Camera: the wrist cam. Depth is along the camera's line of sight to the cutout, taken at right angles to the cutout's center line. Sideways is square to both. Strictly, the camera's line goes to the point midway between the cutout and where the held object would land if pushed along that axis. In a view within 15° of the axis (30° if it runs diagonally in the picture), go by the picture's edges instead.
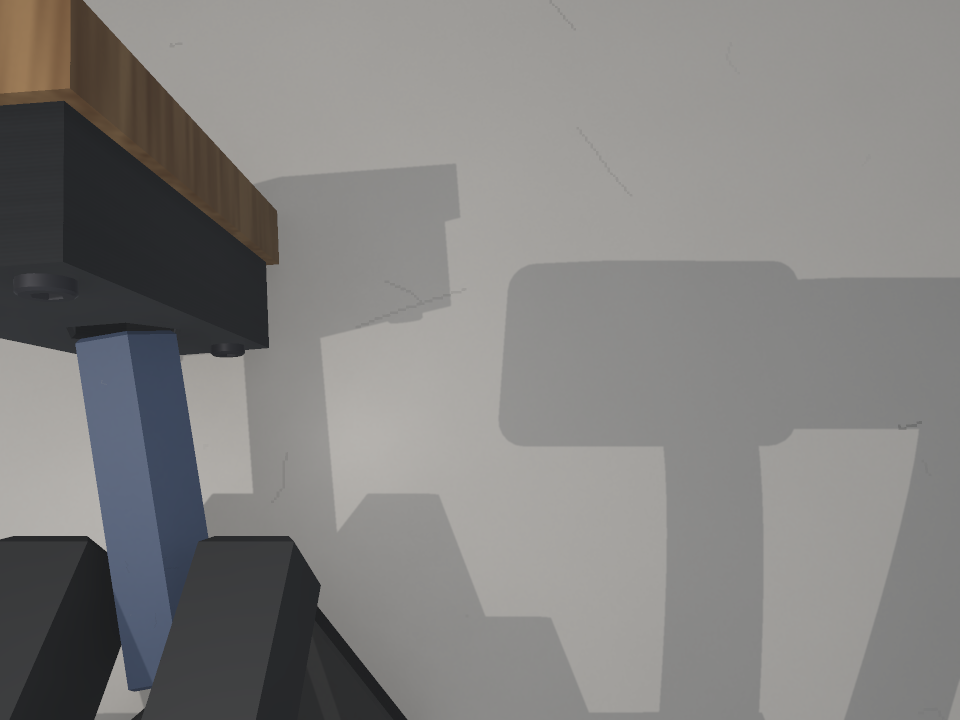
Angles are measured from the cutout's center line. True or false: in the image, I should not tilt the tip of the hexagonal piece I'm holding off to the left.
True
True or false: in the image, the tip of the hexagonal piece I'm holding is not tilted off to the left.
False
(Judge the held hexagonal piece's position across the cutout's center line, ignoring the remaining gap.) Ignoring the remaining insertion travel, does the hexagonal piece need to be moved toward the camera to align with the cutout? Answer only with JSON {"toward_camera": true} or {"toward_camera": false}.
{"toward_camera": false}
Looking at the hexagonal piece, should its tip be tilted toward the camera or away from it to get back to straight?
away
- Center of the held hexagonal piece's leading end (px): [127, 338]
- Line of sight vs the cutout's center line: 79 degrees
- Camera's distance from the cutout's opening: 10.9 cm
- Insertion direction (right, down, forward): [-0.08, -0.99, 0.13]
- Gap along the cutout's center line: 1.0 mm
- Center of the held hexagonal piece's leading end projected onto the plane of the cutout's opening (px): [127, 331]
